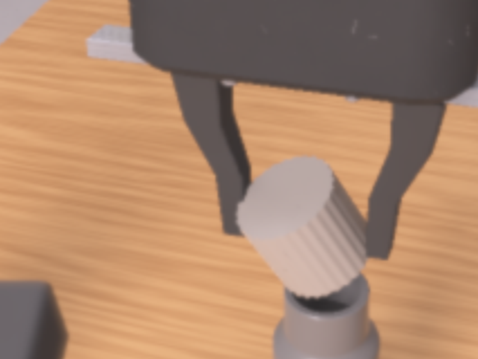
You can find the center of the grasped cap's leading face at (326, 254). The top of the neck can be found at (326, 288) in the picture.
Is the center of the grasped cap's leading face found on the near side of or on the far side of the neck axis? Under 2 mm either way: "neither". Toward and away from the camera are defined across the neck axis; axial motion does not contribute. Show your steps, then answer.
Lower end at (326, 254), neck at (326, 288)
Gap along the axis ≈ 14.4 mm
Pushed straight on, it lands at (326, 287)
Its miss has a component of 0.2 px to the far side
Scale that way ≈ 2.1 px/mm
Offset = 0.2 / 2.1 = 0.1 mm
=> neither

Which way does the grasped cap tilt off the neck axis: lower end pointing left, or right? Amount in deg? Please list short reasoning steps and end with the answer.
Lower end at (326, 254)
20 mm back along its center line: (298, 215)
If it were straight, that would be at (327, 205)
The difference has a component of 28.8 px left
At about 3.26 px/mm, that's 28.8 / 3.26 = 8.8 mm
Its tail end leans asin(8.8 / 20) = 26° that way, so its lower end points right
=> 26° right

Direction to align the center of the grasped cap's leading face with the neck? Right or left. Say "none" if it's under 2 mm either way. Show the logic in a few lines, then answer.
Lower end at (326, 254), neck at (326, 288)
Gap along the axis ≈ 14.4 mm
Pushed straight on, it lands at (326, 287)
Its miss has a component of 0.1 px right
Scale that way ≈ 3.05 px/mm
Offset = 0.1 / 3.05 = 0.0 mm
=> none

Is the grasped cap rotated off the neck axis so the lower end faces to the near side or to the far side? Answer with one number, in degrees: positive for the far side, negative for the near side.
7

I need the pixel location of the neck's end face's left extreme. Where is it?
(285, 287)

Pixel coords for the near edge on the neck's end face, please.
(326, 317)

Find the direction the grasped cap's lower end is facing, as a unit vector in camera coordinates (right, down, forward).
[0.43, 0.64, 0.64]

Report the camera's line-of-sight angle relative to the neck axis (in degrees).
47
